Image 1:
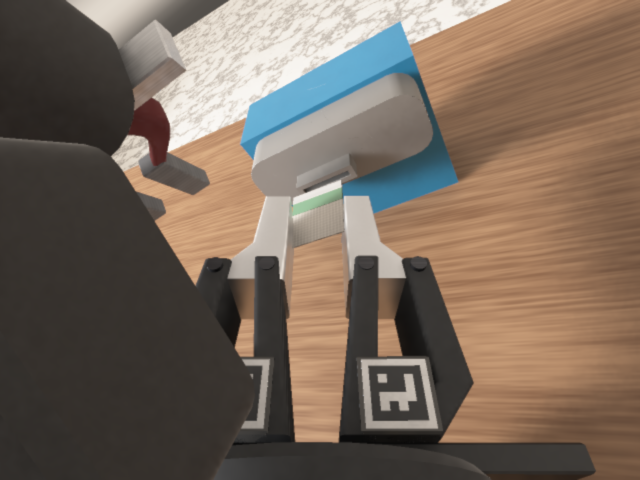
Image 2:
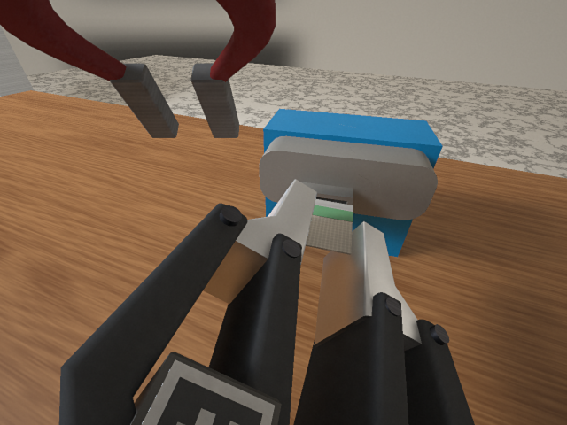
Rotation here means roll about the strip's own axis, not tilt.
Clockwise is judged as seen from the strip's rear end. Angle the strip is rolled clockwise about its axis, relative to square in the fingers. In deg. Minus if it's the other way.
-26

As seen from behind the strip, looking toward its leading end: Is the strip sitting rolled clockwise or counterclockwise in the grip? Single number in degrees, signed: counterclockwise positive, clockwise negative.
26

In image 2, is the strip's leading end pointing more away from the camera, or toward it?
away
